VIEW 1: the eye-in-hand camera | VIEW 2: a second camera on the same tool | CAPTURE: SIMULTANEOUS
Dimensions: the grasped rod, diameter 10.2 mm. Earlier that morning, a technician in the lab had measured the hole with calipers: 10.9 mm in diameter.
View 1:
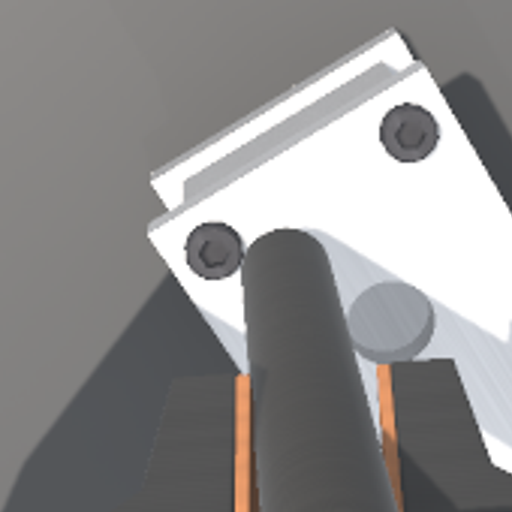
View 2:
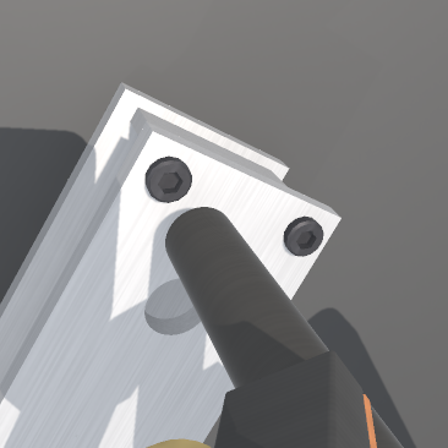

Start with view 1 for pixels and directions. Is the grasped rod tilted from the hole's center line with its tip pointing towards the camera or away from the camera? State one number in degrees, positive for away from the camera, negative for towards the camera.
1
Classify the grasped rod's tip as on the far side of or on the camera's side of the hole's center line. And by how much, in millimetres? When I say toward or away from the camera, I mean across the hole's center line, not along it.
13 mm to the camera's side
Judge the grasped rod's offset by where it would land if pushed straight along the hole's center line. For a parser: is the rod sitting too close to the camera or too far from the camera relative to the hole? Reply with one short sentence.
It is too close to the camera.
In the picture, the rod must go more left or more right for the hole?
More right
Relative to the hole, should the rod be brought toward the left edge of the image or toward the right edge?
It should be brought toward the right edge.
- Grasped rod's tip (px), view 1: [285, 271]
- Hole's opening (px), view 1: [390, 323]
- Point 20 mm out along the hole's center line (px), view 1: [415, 387]
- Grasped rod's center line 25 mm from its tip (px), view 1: [299, 346]
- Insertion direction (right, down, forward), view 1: [-0.14, -0.30, 0.94]
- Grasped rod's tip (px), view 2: [199, 238]
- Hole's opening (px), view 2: [177, 307]
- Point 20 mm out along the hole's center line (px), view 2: [212, 389]
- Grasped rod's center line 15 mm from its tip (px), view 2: [232, 291]
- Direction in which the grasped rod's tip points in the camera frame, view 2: [-0.39, -0.33, 0.86]
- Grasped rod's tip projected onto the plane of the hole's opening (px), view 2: [188, 218]
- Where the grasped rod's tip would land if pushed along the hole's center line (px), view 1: [282, 253]
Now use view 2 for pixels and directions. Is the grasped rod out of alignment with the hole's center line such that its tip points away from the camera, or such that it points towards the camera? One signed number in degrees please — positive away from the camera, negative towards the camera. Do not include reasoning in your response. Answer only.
1
